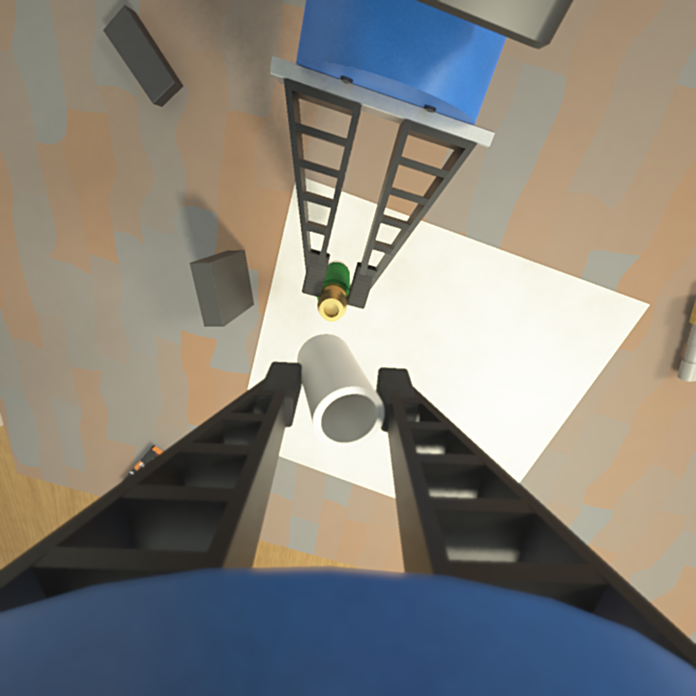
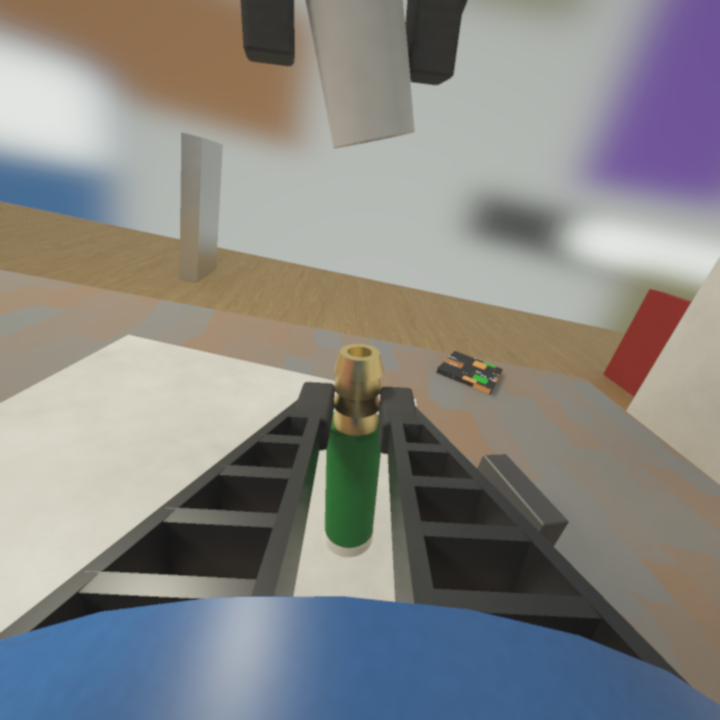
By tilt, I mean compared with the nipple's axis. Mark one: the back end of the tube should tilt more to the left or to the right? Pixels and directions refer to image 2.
right
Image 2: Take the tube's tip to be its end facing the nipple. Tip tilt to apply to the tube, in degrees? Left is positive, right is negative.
+14°
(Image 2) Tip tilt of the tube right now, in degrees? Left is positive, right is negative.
-14°
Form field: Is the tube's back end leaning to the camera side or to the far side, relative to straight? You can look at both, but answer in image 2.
The back end leans 4° to the camera side.
